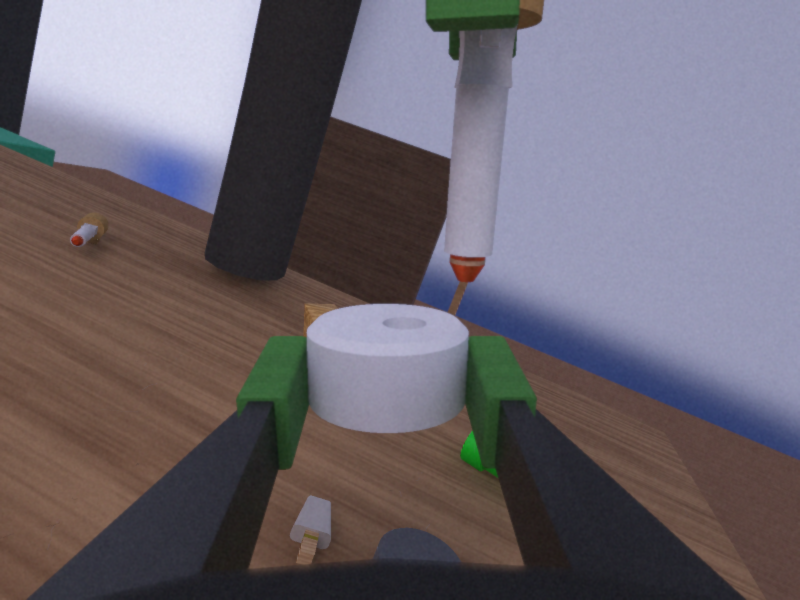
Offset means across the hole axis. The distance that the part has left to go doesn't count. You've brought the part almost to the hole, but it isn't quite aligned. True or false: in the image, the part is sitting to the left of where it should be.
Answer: False
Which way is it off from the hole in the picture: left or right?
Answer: Right
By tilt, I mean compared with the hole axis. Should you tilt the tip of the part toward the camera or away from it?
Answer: toward
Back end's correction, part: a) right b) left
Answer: b
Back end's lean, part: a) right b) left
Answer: a
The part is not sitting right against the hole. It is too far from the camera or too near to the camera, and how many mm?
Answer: Too far from the camera, by 16 mm.
